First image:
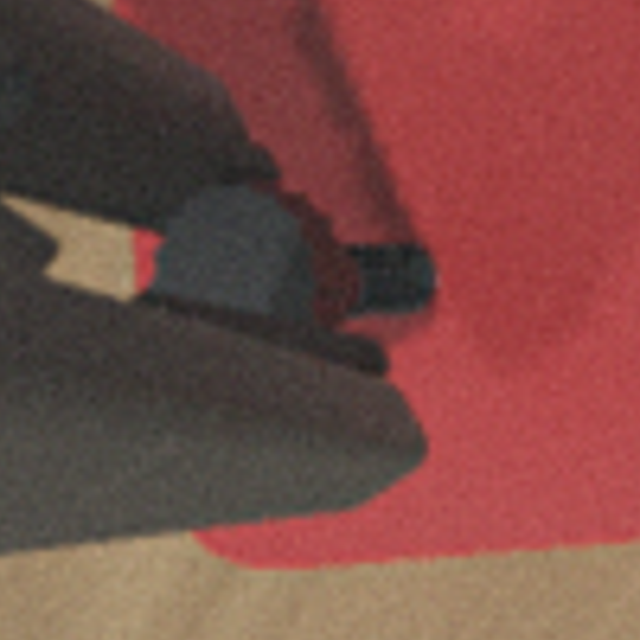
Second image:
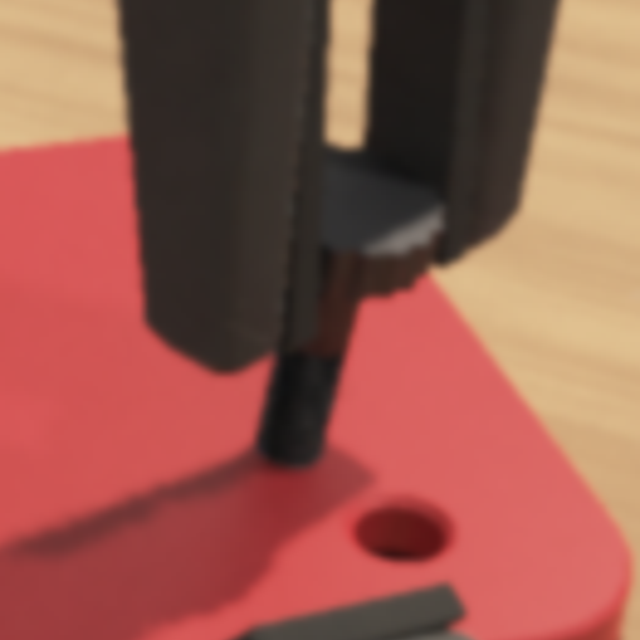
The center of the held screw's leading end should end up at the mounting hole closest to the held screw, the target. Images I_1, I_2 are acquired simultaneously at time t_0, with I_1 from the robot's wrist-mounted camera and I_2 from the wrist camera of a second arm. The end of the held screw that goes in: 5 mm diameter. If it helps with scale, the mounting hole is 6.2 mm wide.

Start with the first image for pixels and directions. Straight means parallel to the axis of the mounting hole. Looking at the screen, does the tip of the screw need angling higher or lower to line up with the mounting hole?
Lower
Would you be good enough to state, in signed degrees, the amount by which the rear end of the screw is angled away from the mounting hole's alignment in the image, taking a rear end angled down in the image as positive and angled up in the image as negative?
+5°
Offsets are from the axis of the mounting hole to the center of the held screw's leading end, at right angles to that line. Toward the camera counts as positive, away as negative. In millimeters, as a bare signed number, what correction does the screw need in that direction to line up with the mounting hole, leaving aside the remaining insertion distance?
-8.0
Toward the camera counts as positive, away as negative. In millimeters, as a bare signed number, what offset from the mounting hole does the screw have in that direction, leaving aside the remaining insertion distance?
8.0
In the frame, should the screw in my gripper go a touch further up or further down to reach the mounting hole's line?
down
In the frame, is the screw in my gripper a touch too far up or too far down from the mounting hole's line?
up
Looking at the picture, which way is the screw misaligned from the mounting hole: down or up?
Up
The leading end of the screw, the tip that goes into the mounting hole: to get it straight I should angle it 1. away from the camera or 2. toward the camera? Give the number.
1
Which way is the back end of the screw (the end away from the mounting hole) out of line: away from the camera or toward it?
Away from the camera
